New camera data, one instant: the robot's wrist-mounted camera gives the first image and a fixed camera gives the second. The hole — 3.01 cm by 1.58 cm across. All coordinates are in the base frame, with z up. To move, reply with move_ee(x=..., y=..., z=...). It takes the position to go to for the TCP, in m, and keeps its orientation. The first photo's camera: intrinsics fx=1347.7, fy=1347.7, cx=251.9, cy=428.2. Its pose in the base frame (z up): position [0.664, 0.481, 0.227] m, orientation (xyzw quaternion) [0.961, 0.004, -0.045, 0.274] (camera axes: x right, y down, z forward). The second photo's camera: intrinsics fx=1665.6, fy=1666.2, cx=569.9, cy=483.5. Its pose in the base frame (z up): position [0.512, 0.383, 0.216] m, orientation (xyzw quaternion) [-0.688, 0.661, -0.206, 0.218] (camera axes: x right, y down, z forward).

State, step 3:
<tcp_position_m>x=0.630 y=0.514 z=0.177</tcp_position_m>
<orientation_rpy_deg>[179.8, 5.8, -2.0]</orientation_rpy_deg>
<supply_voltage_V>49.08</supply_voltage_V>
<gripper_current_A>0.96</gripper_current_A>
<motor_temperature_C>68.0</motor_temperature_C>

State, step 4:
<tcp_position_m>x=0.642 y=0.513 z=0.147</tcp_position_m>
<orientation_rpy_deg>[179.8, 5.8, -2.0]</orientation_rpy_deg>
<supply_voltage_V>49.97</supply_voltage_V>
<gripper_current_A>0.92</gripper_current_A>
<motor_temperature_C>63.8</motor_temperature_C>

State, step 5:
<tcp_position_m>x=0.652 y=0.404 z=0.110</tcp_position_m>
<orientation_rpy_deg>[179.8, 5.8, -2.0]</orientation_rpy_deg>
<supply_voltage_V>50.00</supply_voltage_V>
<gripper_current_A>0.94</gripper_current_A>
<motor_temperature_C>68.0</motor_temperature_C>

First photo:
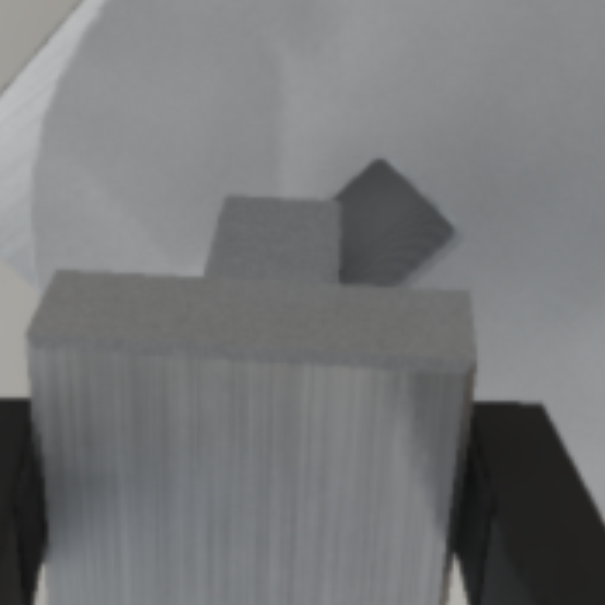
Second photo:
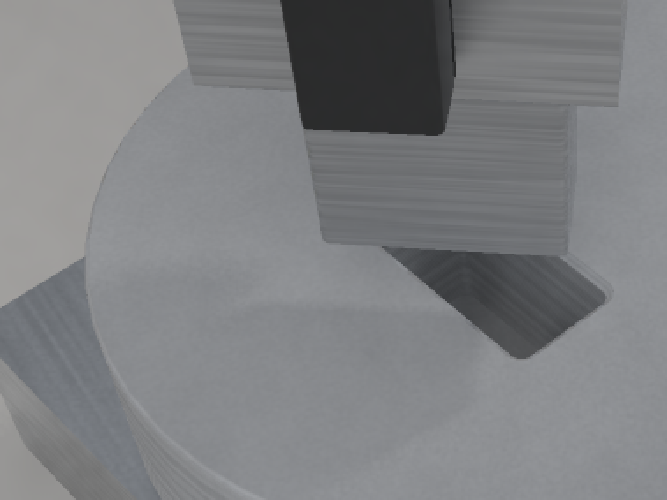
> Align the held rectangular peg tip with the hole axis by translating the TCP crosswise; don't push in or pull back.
move_ee(x=0.659, y=0.401, z=0.110)
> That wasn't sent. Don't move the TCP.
move_ee(x=0.652, y=0.404, z=0.110)
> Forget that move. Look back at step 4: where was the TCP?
x=0.642 y=0.513 z=0.147
